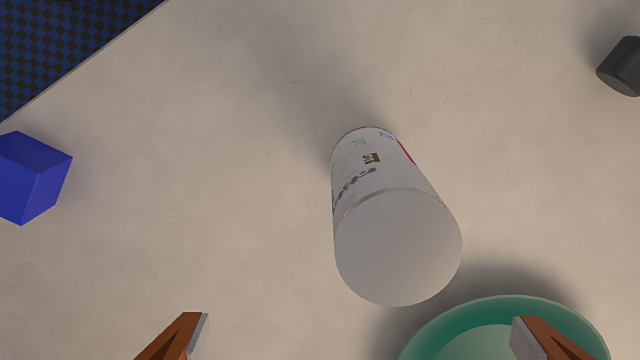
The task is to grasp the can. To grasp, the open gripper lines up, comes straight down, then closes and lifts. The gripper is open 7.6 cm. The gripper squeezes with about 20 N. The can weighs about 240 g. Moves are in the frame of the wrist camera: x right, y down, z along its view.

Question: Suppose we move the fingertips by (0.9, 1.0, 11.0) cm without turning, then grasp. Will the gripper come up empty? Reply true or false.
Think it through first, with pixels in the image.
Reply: Open fingertips: (282, 274) and (434, 276)
Their height above the table: 10.4 cm
Way in: clear.
The fingers overlap it by 3.0 cm from their tips.
They meet a corner or a slope.
That's too steep for friction to hold.
Answer: true
